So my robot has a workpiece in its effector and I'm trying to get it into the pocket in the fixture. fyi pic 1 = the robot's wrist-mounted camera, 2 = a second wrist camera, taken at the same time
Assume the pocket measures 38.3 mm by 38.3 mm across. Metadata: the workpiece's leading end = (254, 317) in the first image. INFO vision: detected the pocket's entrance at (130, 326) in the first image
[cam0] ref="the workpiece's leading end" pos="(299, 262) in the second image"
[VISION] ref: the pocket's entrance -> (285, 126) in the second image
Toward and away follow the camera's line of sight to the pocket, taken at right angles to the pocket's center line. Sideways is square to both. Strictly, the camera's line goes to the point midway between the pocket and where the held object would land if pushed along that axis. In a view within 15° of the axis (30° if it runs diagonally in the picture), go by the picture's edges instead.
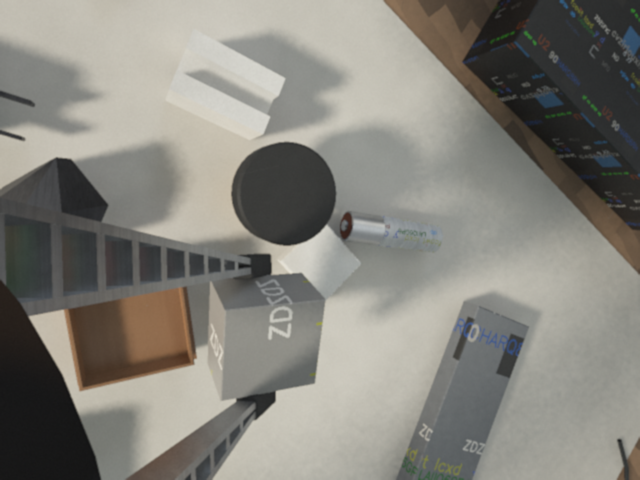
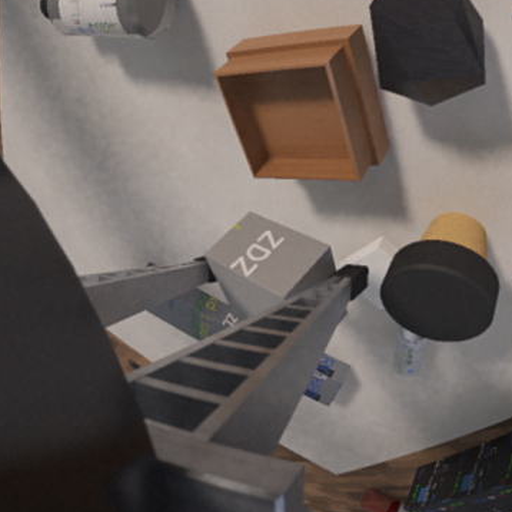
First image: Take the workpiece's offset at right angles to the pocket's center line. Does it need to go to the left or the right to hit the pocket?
left

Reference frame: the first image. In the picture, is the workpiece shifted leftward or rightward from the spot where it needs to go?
It's shifted rightward.

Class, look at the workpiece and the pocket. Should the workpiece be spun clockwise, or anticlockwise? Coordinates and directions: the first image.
anticlockwise

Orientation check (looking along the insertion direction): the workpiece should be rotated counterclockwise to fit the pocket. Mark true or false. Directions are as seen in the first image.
True

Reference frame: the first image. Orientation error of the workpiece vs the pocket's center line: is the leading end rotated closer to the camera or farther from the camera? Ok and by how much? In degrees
Closer, 15°
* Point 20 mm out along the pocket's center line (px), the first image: (130, 342)
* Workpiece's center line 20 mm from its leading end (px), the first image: (271, 346)
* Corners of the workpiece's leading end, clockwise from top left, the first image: (210, 279), (301, 272), (293, 349), (207, 362)
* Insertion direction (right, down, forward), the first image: [-0.36, -0.11, 0.93]
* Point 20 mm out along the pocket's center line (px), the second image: (254, 163)
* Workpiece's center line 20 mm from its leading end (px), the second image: (261, 304)
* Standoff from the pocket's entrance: 15.9 mm
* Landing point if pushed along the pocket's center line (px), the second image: (318, 231)
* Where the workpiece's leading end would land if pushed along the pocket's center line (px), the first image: (245, 306)
